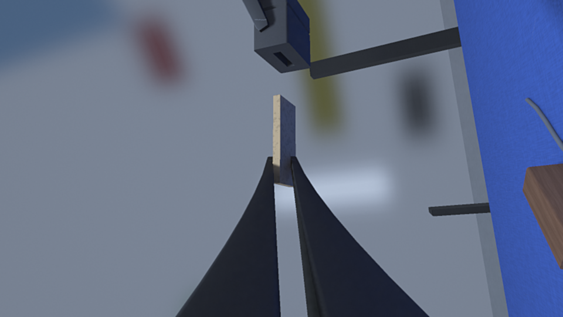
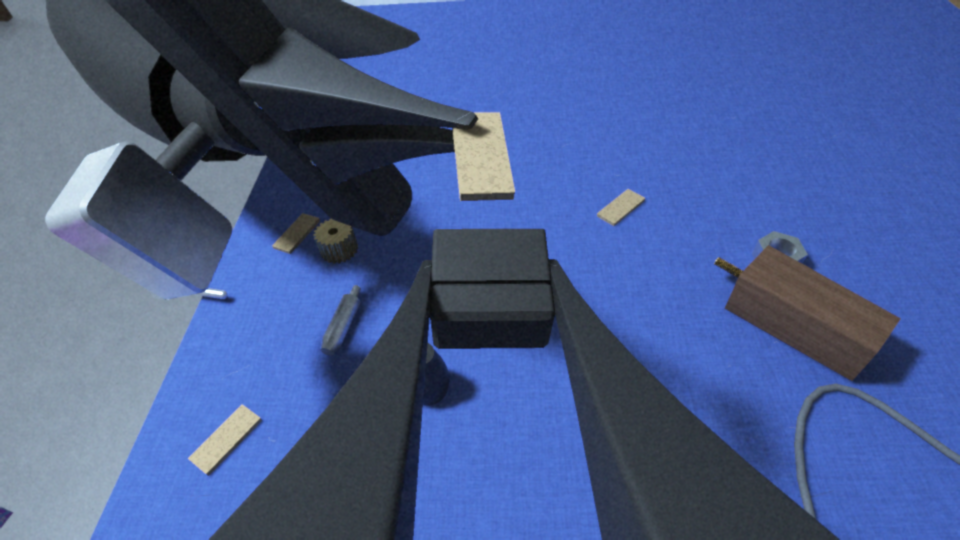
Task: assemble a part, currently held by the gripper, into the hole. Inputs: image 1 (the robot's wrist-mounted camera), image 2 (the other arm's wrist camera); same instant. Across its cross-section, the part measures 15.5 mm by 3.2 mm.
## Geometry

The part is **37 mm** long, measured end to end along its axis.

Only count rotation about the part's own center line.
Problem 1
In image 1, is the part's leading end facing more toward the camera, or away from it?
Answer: away

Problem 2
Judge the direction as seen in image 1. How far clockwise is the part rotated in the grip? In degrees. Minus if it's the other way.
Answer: -29
